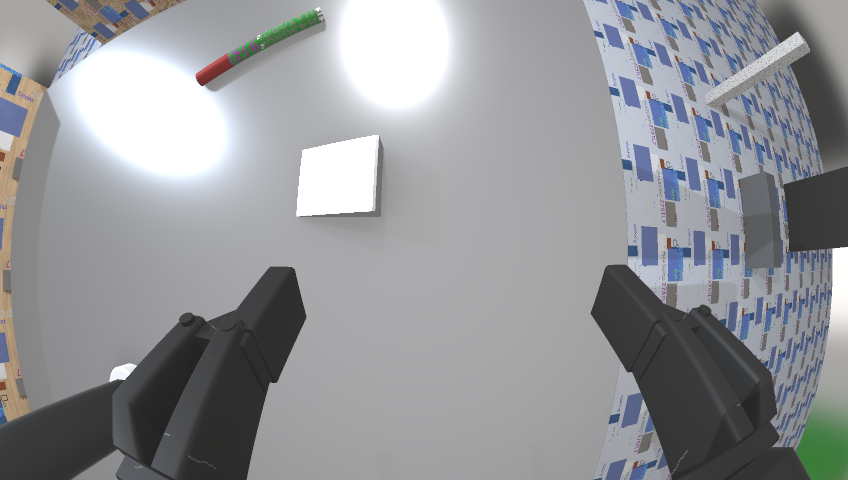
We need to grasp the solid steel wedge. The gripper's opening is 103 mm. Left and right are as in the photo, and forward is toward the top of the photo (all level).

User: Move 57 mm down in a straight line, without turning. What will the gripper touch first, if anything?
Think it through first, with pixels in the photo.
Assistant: Path of the gripper's tip: (456, 296) to (444, 285)
Height above the table: 118 mm to 60 mm
Nothing is in the way.
Answer: Nothing
